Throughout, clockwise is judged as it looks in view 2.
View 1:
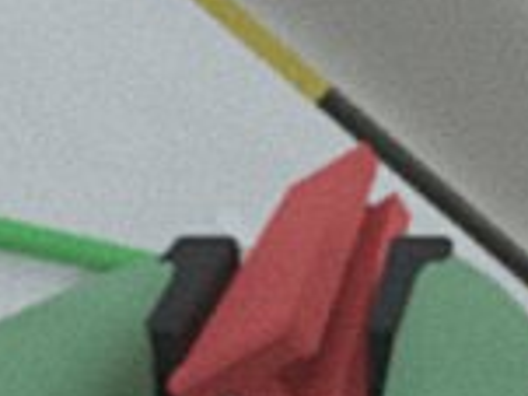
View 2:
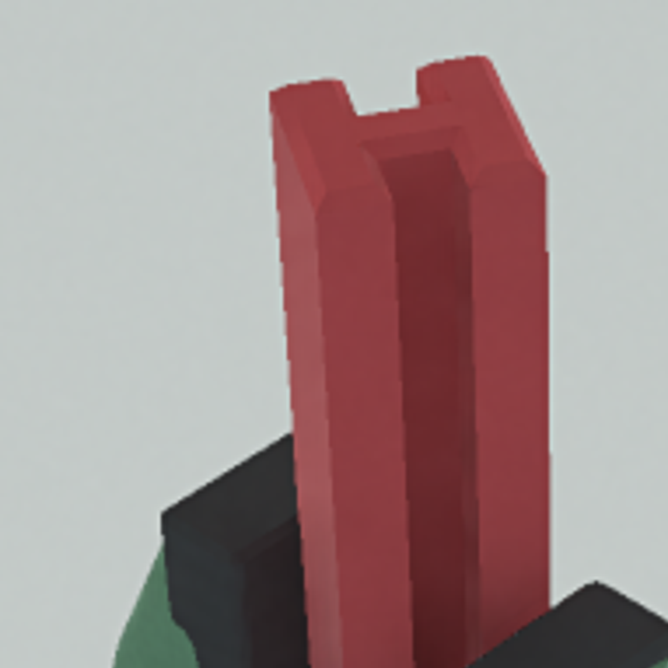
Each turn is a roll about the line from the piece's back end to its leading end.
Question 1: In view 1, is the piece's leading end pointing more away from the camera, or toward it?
away
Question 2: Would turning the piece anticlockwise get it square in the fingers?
yes
